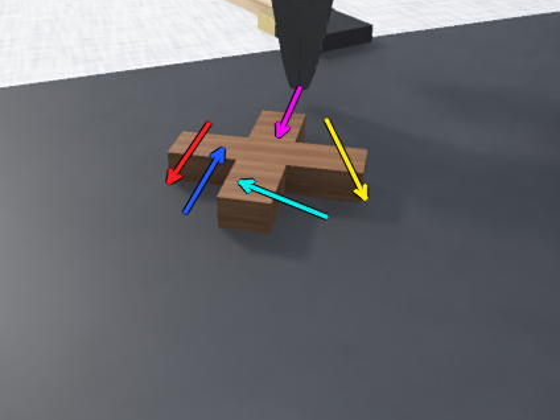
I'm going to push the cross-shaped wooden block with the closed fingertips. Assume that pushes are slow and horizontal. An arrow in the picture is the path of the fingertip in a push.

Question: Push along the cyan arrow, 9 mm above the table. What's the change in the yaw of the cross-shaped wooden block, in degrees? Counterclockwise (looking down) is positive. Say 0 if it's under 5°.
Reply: -28

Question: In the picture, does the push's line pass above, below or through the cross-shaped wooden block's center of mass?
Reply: Below it

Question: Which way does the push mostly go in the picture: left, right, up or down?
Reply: left

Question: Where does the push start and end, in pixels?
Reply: From [326, 216] to [240, 182]
